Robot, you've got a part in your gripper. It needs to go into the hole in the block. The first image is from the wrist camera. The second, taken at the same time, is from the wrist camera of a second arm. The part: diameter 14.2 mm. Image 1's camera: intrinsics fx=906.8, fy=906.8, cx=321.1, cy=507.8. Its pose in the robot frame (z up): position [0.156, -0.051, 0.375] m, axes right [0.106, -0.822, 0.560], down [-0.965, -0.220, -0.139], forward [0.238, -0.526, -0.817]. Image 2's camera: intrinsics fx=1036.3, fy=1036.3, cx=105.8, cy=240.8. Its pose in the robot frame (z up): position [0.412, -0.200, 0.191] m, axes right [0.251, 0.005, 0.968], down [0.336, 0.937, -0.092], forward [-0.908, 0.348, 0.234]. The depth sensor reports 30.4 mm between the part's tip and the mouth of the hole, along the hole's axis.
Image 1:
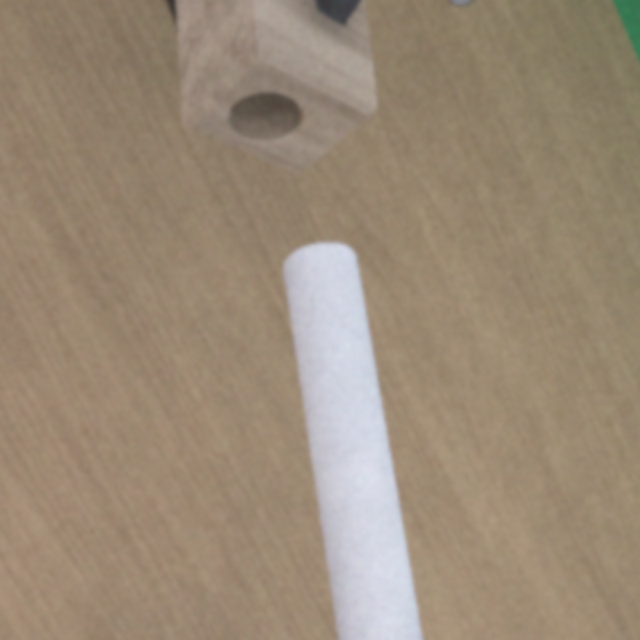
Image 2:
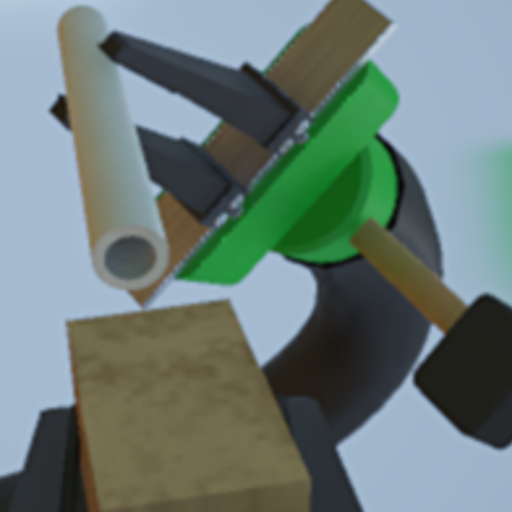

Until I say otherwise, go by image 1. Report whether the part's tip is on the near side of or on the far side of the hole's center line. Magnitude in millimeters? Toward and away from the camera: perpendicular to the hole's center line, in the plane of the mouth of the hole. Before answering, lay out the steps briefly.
Image 1: tip at x=319, y=263, hole at x=265, y=119
Image 2: tip at x=130, y=258, hole at x=145, y=399
Let g be the gap along the axis, d the offset away from image 1's camera, and s the offset to the right in image 1
s ≈ 8.1 mm
In image 1 it looks 25.9 mm out along the axis: 0.79 g + 0.61 d - 0.02 s = 25.9
In image 2 it looks 4.0 mm across the axis (right is positive): -0.64 d + 0.77 s = 4.0
Solving: g = 30.3 mm, d = 3.5 mm
=> far side, 3.5 mm
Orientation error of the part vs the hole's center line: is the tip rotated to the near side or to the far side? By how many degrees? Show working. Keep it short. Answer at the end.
Tip at x=319, y=263
50 mm back along its center line: x=359, y=512
If it were straight, that would be at x=343, y=514
The difference has a component of 0.4 px to the near side
At about 1.37 px/mm, that's 0.4 / 1.37 = 0.3 mm
Its rear end leans asin(0.3 / 50) = 0° that way
=> 0°
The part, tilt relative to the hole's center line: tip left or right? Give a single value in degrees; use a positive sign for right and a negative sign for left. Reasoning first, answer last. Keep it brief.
Tip at x=319, y=263
50 mm back along its center line: x=359, y=512
If it were straight, that would be at x=343, y=514
The difference has a component of 16.9 px right
At about 5.61 px/mm, that's 16.9 / 5.61 = 3.0 mm
Its rear end leans asin(3.0 / 50) = 3° that way, so its tip points left
=> -3
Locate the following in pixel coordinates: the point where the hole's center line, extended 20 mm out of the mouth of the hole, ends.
x=272, y=209
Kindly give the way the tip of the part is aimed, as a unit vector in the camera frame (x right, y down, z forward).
[-0.14, -0.96, 0.25]
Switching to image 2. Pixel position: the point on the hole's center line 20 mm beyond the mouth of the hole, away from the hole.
x=126, y=329
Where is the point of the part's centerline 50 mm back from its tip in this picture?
x=104, y=137
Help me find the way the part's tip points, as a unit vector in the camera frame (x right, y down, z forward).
[0.09, 0.52, -0.85]
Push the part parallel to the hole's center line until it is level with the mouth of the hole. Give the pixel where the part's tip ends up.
x=160, y=354
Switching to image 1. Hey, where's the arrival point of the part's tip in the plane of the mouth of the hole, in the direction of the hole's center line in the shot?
x=307, y=127
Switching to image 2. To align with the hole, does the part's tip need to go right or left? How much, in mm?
left, 4.2 mm
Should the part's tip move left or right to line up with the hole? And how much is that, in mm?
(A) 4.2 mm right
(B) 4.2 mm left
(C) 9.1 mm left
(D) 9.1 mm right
B
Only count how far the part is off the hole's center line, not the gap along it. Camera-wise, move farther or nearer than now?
Farther
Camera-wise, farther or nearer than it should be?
Nearer
